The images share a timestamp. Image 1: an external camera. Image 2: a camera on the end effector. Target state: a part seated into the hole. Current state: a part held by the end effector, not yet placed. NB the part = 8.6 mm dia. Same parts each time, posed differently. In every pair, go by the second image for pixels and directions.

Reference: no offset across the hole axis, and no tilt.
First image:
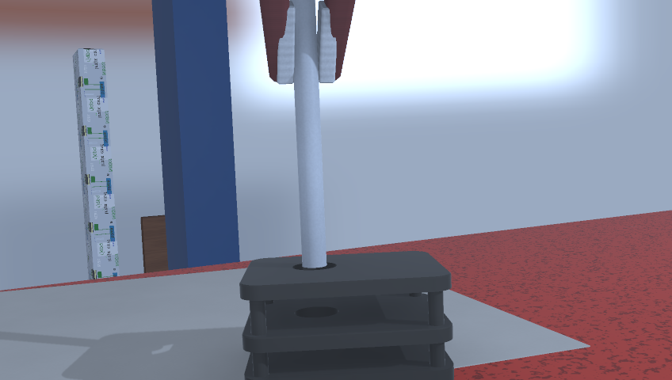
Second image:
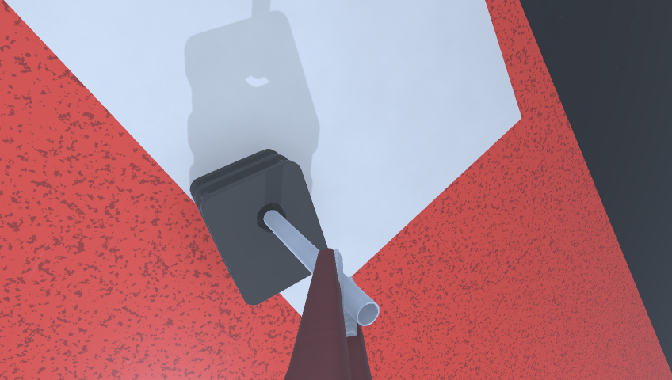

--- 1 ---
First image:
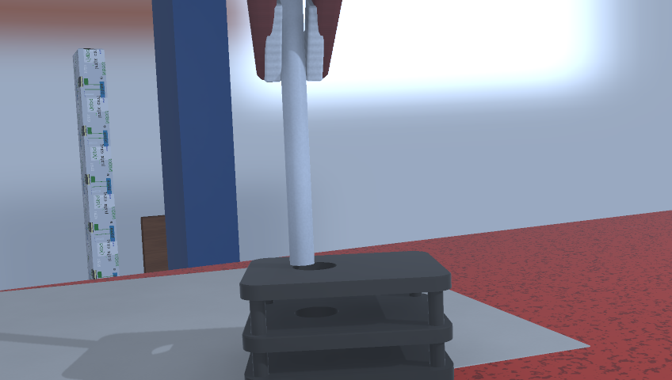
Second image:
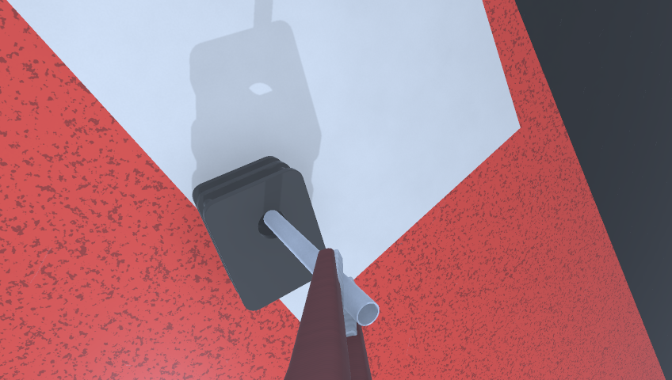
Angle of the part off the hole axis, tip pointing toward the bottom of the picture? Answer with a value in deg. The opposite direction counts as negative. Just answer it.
0
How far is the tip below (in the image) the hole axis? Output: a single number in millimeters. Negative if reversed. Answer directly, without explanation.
-4.3
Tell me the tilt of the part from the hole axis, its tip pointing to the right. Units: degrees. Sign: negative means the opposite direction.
0
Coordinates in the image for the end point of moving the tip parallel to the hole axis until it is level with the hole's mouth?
[271, 217]
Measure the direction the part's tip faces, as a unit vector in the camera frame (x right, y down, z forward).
[-0.47, -0.28, 0.84]
